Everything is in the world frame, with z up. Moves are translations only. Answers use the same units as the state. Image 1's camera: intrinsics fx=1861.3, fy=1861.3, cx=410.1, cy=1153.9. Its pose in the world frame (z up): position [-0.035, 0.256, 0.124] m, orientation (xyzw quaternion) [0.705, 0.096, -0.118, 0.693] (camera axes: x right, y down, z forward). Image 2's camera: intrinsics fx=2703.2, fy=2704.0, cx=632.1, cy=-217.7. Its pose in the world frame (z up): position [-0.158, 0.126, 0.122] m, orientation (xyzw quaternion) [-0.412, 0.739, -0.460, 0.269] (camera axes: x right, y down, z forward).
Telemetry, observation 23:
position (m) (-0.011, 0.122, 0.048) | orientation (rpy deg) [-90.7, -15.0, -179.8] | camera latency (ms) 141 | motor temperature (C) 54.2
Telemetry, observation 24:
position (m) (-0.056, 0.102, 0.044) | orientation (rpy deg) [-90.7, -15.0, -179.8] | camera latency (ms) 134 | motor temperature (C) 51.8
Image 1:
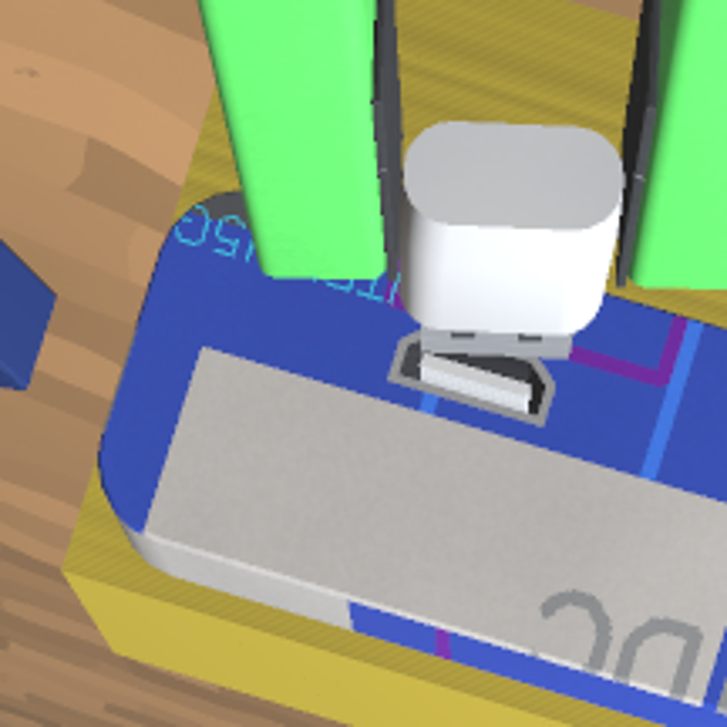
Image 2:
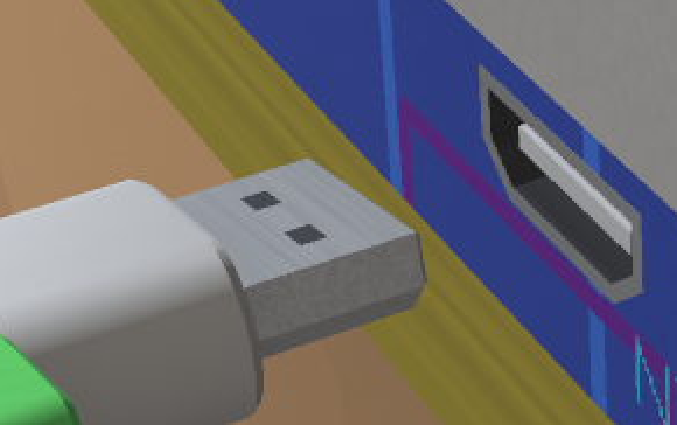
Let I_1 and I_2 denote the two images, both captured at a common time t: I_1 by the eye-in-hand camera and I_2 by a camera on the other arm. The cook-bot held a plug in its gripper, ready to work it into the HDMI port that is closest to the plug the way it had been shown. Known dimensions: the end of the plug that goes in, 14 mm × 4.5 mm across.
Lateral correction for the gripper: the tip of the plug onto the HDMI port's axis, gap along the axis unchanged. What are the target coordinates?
(-0.058, 0.102, 0.044)
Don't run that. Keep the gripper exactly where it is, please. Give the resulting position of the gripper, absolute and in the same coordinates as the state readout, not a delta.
(-0.056, 0.102, 0.044)
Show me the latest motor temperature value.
51.8 C
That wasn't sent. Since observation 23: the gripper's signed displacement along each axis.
(-0.045, -0.020, -0.004)
